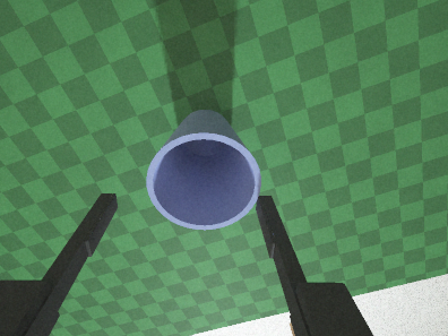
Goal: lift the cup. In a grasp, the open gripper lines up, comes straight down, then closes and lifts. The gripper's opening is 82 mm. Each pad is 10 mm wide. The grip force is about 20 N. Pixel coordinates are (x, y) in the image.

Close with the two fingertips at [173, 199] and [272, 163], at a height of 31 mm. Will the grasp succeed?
No.
